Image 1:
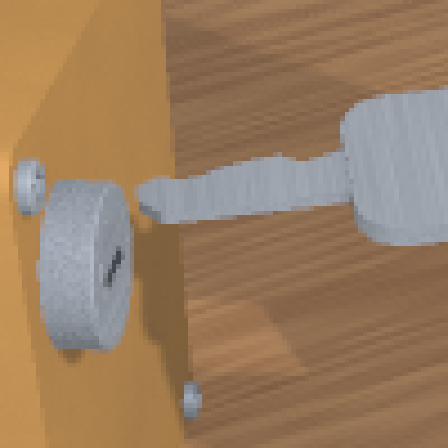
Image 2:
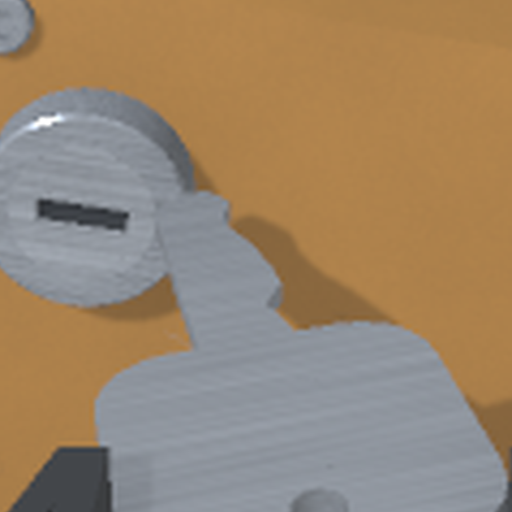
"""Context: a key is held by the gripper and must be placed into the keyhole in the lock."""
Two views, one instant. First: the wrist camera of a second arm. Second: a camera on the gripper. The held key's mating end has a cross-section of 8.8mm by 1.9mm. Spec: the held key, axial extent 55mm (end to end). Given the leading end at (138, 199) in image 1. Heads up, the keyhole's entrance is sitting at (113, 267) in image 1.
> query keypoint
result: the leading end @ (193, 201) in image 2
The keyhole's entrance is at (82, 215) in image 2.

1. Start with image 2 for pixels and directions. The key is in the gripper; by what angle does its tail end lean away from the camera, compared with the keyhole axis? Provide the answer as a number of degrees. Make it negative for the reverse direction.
-4

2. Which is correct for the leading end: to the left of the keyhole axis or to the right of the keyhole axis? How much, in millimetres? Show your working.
Leading end at (193, 201), keyhole at (82, 215)
Gap along the axis ≈ 1.2 mm
Pushed straight in, it lands at (194, 195)
Its miss has a component of 105.1 px to the right
Scale that way ≈ 10.07 px/mm
Offset = 105.1 / 10.07 = 10.4 mm
So: 10.4 mm right

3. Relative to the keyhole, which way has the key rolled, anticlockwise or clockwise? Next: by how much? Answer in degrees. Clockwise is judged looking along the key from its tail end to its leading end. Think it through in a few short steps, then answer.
Across its leading end, its midline runs from (180, 203) to (206, 199)
Matched to the keyhole, that would run from (180, 200) to (206, 201)
So it's rolled about 13° anticlockwise
So: 13° anticlockwise

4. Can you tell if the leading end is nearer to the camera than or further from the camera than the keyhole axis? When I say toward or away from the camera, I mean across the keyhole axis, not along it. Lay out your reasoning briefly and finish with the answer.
Image 2: leading end at (193, 201), keyhole at (82, 215)
Image 1: leading end at (138, 199), keyhole at (113, 267)
Let g be the gap along the axis, d the offset away from image 2's camera, and s the offset to the right in image 2
s ≈ 10.4 mm
In image 2 it looks -4.3 mm out along the axis: 0.48 g + 0.87 d - 0.06 s = -4.3
In image 1 it looks 3.0 mm out along the axis: 0.97 g + 0.11 d + 0.22 s = 3.0
Solving: g = 1.3 mm, d = -4.9 mm
So: nearer

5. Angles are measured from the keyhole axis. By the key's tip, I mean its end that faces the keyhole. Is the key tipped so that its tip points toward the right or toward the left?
Its tip points toward the left.
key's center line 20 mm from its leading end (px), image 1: (287, 181)
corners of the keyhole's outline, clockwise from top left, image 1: (121, 242), (122, 257), (106, 293), (105, 277)
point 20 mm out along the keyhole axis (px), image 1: (265, 274)
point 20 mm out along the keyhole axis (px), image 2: (49, 322)
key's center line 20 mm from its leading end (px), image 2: (234, 304)
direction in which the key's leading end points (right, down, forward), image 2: [-0.25, -0.35, 0.90]
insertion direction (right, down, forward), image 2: [0.00, -0.37, 0.93]
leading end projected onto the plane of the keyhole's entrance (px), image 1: (129, 199)
